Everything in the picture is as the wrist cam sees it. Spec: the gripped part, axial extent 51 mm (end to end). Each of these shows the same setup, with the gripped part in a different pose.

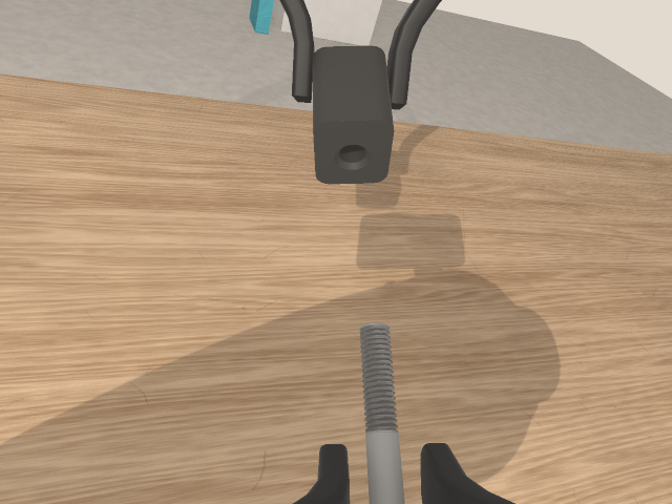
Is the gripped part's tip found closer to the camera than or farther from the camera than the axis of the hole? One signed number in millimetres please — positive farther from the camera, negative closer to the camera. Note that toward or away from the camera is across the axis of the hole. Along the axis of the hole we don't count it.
-2.3

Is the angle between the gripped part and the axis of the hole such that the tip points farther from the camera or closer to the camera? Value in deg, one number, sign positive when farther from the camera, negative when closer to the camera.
0

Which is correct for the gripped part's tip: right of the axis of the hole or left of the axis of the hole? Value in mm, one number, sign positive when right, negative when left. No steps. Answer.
3.0

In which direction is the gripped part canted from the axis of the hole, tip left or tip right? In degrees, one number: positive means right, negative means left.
0
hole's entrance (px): (352, 157)
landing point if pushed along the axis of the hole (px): (361, 152)
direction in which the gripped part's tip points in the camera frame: [-0.03, -0.87, 0.49]

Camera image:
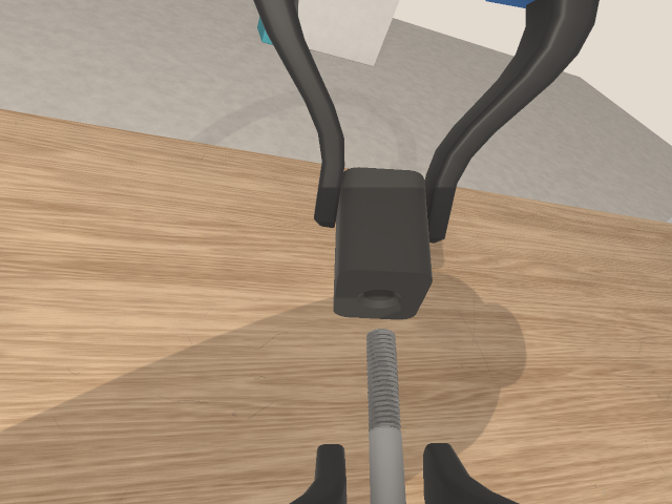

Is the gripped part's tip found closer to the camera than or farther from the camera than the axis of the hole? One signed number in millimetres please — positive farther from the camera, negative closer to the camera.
1.4

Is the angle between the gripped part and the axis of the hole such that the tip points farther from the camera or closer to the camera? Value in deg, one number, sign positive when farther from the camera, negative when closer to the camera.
9

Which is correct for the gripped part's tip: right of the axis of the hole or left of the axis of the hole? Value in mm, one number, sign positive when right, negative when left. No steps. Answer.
0.3

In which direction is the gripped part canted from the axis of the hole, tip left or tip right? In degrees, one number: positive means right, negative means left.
-1
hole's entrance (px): (379, 299)
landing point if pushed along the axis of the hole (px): (380, 301)
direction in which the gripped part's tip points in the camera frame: [0.02, -0.77, 0.63]

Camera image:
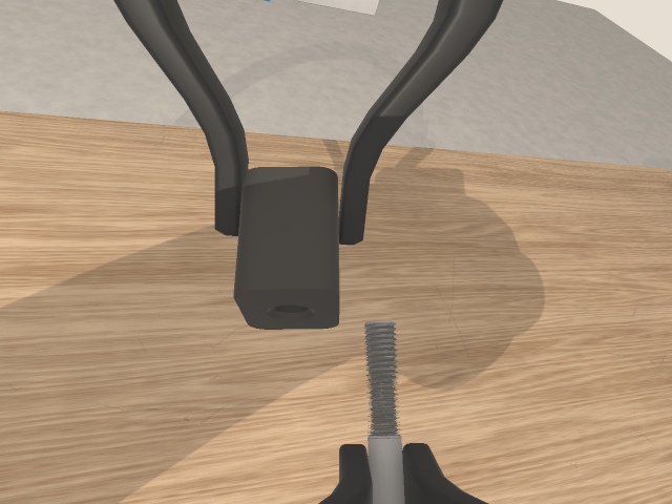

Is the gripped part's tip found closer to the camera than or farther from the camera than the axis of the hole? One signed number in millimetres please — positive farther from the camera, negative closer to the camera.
-2.0

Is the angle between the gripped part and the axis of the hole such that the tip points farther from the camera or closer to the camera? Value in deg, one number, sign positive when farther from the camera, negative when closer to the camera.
-8

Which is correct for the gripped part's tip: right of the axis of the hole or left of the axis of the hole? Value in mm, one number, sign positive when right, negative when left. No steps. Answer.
22.1

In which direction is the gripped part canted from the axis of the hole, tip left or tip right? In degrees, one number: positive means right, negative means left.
0
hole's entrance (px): (291, 313)
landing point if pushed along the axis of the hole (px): (379, 309)
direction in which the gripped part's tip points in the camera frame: [-0.01, -0.95, 0.30]
